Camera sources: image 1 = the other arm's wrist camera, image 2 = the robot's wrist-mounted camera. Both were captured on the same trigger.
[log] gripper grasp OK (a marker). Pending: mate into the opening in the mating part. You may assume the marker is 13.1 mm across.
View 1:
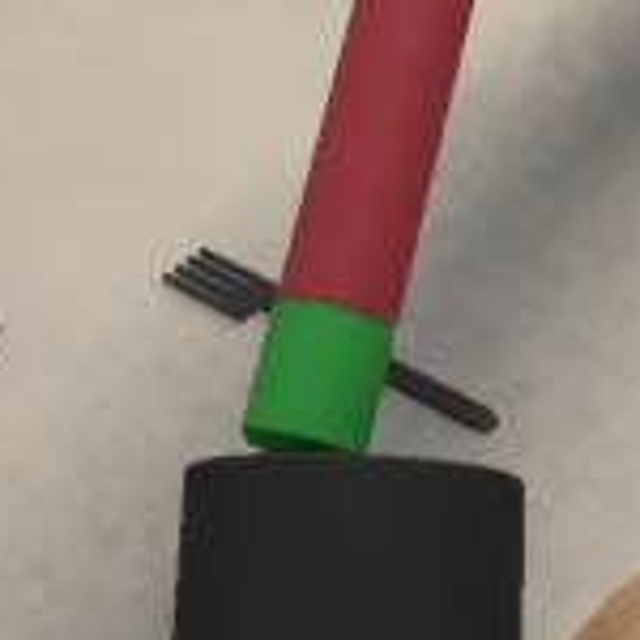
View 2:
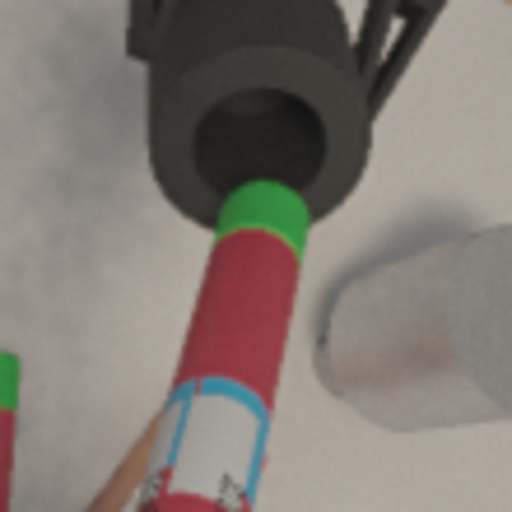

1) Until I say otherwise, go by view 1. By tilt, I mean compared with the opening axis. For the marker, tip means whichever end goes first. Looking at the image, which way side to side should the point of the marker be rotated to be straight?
Right
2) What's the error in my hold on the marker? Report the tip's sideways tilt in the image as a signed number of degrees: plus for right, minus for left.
-11°
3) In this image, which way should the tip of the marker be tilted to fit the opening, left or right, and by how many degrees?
Right, 11 degrees
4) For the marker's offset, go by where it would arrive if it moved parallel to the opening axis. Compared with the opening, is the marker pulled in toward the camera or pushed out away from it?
Pushed out
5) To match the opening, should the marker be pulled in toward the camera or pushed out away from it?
Pulled in
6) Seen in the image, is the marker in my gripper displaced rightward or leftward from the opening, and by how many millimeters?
Leftward, 5.4 mm
